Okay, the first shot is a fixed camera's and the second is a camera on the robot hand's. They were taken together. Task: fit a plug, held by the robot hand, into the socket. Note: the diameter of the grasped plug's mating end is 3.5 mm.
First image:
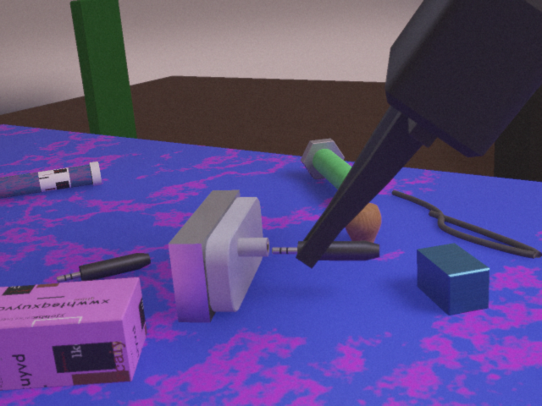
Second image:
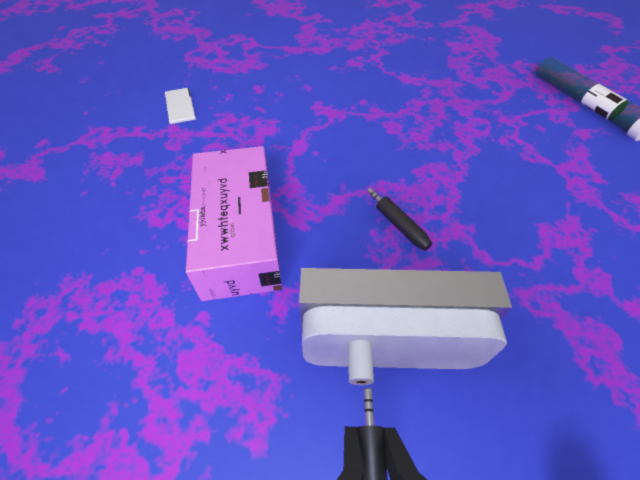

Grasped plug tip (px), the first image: (272, 250)
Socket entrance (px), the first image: (267, 247)
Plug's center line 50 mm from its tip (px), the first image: (368, 250)
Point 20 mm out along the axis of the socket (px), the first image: (306, 247)
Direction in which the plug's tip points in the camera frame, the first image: [-0.98, 0.01, 0.19]
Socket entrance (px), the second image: (361, 381)
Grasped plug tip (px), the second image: (367, 388)
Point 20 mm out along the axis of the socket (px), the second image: (364, 439)
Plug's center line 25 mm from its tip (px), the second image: (371, 462)
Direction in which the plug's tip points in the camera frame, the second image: [0.03, -0.80, 0.60]
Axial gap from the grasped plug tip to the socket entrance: 2 mm
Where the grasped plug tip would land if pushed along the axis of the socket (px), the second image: (367, 384)
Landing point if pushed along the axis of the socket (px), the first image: (269, 250)
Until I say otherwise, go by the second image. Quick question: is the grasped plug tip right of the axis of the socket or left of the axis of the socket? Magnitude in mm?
Right, 2 mm
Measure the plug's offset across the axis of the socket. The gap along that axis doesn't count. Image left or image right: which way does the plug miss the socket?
Image right
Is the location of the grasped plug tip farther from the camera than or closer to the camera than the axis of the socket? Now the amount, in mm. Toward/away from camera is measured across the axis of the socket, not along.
Farther, 3 mm
